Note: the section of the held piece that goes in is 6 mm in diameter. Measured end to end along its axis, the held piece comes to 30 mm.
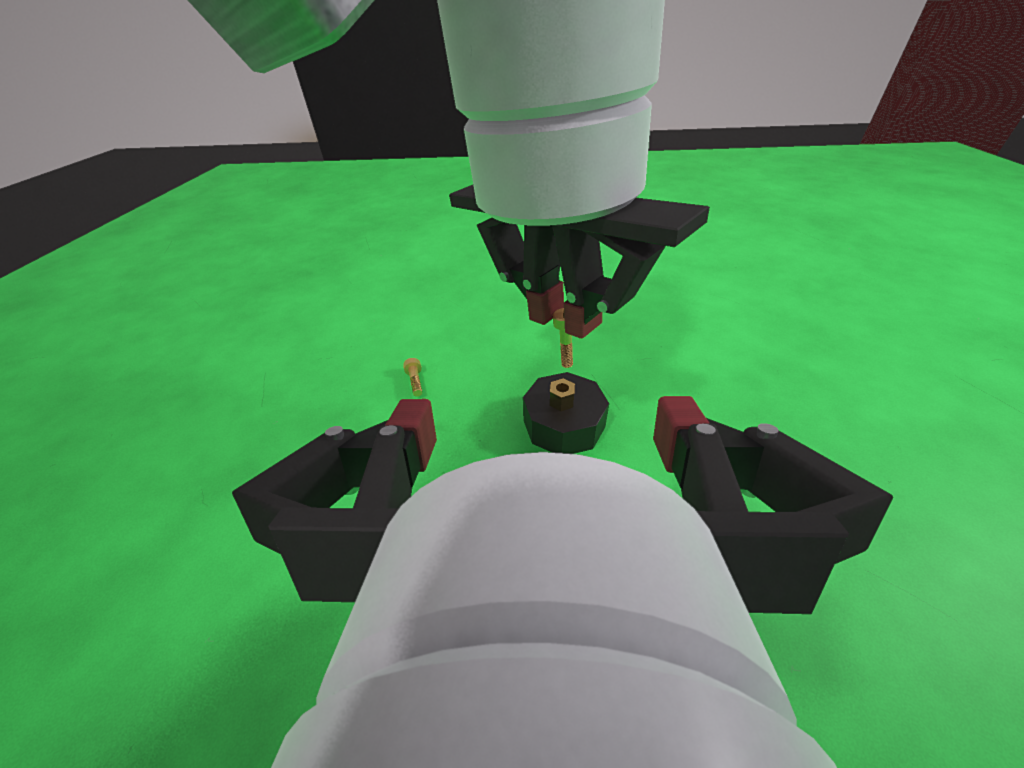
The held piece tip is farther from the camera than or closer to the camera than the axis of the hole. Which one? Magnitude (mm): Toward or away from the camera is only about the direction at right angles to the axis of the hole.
Farther, 2.3 mm
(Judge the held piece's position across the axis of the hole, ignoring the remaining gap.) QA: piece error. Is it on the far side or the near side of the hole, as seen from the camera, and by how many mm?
Far side, 2.3 mm
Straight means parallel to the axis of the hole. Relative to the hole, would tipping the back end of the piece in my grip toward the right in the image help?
Yes
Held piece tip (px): [567, 364]
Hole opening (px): [562, 387]
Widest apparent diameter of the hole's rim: 13 px
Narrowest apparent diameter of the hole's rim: 9 px
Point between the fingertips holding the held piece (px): [564, 321]
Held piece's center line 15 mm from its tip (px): [566, 340]
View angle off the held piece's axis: 52.4 deg
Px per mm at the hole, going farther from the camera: 1.3
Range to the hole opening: 22.2 cm
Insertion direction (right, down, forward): [0.04, 0.73, 0.68]
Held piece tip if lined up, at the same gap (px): [563, 367]
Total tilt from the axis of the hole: 5.5 deg
